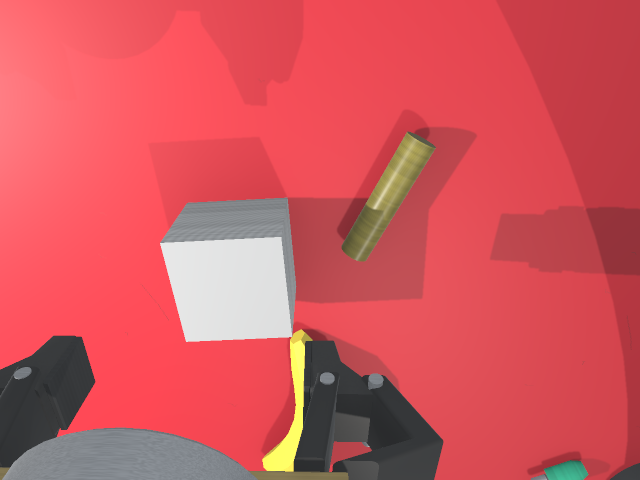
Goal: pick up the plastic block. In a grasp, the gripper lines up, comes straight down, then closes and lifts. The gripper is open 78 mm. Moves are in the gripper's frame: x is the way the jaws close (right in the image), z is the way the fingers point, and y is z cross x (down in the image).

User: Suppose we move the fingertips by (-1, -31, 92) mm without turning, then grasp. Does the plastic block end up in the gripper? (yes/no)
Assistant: no

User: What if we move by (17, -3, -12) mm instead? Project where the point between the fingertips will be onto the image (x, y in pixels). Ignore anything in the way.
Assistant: (237, 380)

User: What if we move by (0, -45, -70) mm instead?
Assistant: (67, 461)

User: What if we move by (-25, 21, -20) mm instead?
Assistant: (116, 447)

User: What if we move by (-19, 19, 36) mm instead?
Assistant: (179, 334)

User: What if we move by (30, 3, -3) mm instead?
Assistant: (280, 373)

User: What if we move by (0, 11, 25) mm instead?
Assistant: (215, 338)

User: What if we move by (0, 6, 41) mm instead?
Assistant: (221, 305)
